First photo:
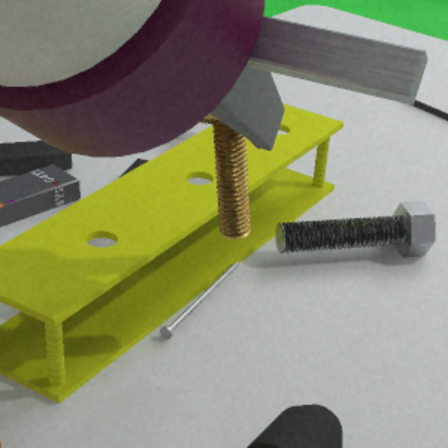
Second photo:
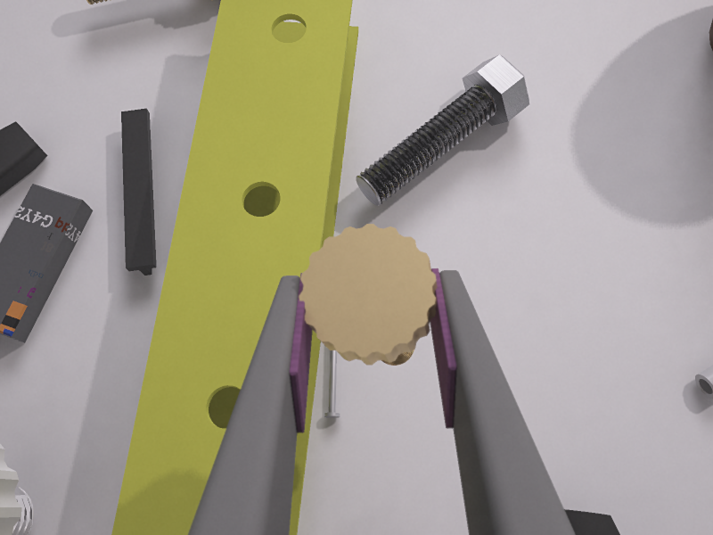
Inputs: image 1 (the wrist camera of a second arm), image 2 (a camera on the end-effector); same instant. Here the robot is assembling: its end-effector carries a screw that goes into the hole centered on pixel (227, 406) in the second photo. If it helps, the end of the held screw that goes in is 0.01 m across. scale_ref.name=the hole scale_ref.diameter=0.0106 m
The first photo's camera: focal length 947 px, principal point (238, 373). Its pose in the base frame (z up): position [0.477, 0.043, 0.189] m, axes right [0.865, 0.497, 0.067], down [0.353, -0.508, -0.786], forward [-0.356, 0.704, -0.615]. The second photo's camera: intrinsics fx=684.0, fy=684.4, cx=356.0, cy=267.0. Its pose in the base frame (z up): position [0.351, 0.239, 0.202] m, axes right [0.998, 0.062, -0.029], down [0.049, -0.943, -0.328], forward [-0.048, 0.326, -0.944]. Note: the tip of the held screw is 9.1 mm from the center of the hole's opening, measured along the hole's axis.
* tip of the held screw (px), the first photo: (235, 232)
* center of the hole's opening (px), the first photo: (101, 239)
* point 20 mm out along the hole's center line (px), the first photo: (100, 183)
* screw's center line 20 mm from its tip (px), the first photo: (231, 173)
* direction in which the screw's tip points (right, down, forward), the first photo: [0.05, 0.81, 0.58]
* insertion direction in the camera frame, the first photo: [-0.07, 0.79, 0.61]
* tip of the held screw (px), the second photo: (394, 345)
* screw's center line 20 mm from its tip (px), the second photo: (385, 326)
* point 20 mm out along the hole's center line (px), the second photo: (208, 394)
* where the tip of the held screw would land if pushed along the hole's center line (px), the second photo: (393, 353)
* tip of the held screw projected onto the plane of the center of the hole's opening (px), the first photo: (233, 257)
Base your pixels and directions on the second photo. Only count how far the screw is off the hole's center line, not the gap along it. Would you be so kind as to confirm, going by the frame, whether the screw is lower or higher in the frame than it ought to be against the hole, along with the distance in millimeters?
Higher, 13 mm
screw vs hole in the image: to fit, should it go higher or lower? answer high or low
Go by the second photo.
low
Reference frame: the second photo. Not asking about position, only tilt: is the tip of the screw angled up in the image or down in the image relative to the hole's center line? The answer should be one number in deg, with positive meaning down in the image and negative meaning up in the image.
-1
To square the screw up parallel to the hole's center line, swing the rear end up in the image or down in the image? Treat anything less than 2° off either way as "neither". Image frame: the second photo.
neither
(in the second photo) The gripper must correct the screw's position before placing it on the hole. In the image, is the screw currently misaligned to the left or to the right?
To the right
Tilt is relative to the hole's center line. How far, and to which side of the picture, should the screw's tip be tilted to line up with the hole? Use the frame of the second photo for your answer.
7° to the left
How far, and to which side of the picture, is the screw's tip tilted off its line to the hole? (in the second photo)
7° to the right
